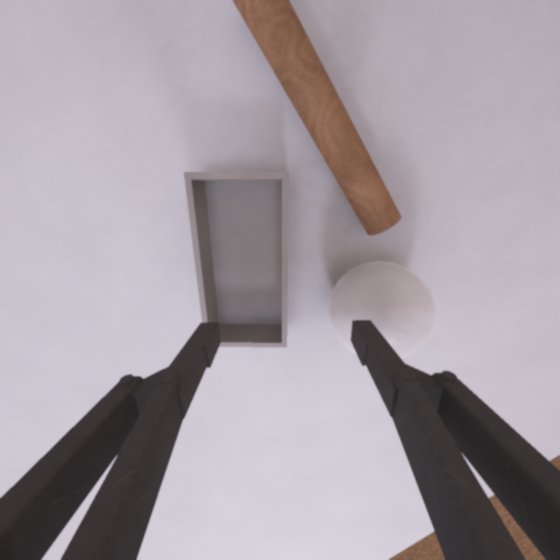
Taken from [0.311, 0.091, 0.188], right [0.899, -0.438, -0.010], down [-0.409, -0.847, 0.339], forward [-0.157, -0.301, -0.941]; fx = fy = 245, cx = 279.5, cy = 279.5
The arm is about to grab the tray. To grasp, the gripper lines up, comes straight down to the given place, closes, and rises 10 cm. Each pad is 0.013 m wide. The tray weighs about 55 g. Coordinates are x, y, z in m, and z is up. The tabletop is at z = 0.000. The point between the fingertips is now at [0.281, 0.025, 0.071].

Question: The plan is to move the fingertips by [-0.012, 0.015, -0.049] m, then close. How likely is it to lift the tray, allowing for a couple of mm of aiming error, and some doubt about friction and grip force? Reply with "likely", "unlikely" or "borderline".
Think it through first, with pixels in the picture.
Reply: Open fingertips: [211, 286] and [310, 284]
Their height above the table: 0.022 m
Way in: a finger hits the tray at [204, 298].
Answer: unlikely
